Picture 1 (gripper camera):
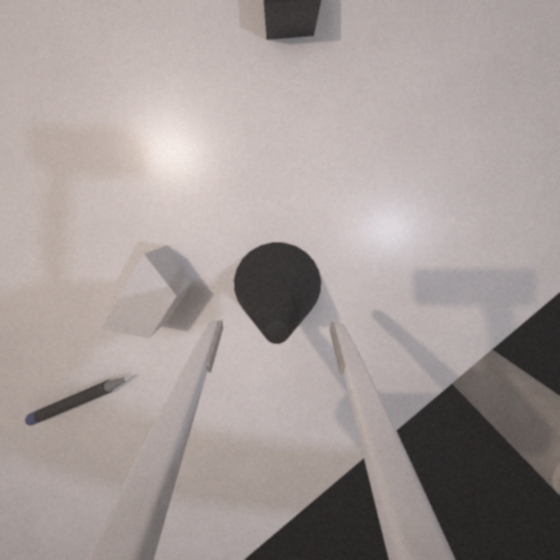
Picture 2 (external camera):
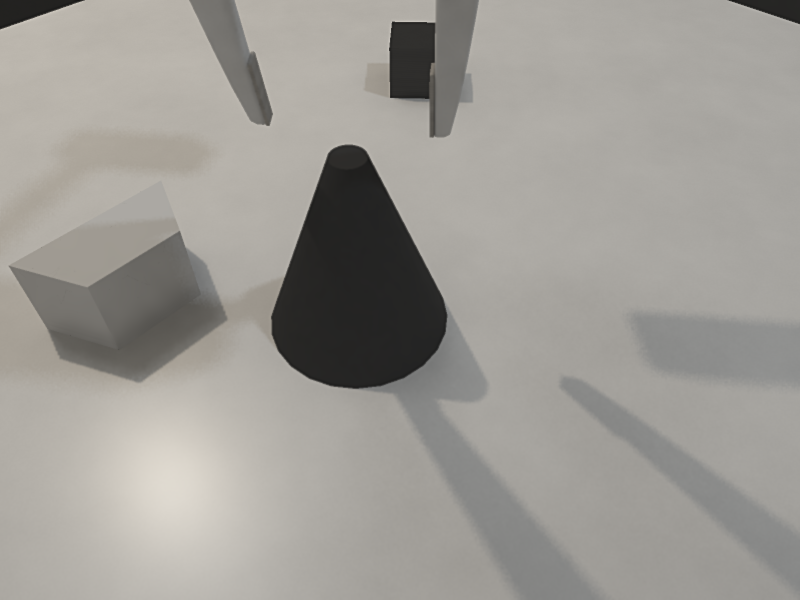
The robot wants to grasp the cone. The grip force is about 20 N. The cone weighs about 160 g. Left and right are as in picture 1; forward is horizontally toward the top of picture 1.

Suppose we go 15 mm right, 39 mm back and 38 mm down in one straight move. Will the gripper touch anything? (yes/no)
no
